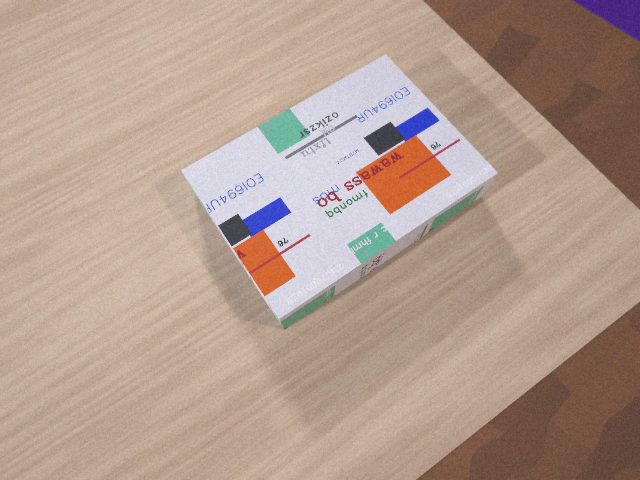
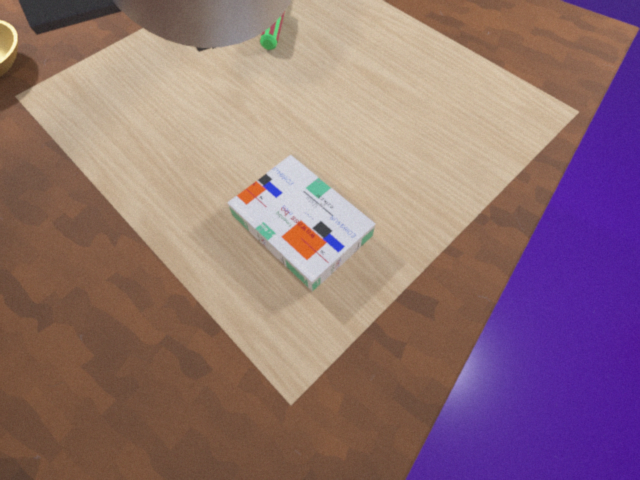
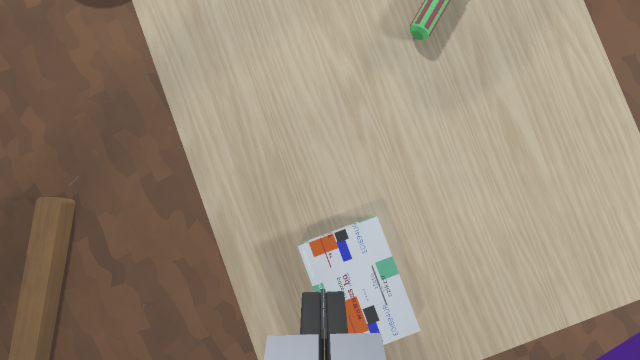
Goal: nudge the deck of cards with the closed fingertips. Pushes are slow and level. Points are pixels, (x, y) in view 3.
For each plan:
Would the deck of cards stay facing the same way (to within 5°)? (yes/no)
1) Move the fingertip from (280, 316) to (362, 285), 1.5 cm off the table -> yes
